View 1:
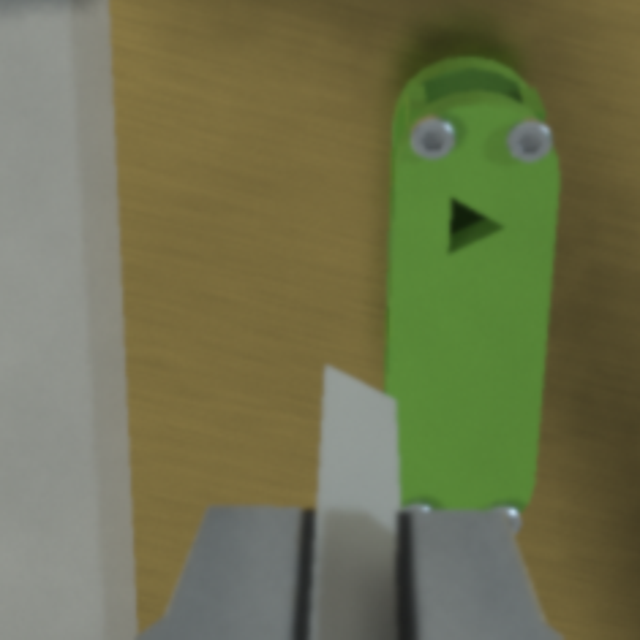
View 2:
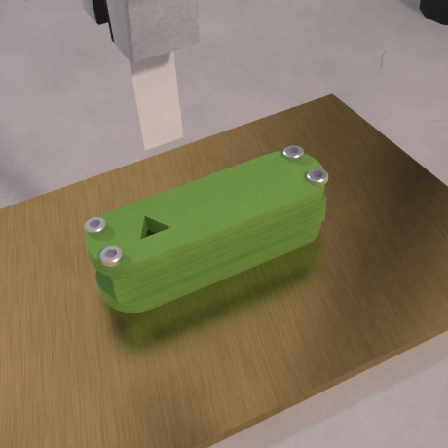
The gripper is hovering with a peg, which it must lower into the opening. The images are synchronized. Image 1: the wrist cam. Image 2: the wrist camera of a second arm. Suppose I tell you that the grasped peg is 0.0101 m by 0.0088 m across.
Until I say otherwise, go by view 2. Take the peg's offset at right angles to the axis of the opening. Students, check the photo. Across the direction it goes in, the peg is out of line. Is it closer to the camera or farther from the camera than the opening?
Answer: Closer
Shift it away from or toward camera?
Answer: Away
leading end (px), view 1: [348, 399]
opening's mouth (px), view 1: [468, 226]
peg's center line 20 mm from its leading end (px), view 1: [346, 514]
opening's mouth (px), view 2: [152, 227]
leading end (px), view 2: [159, 137]
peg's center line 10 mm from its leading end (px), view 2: [153, 101]
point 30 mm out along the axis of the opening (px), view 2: [137, 149]
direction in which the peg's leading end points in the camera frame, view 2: [0.07, 0.68, 0.73]
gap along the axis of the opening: 44.8 mm
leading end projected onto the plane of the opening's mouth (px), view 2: [178, 264]
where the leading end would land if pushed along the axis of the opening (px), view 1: [352, 228]
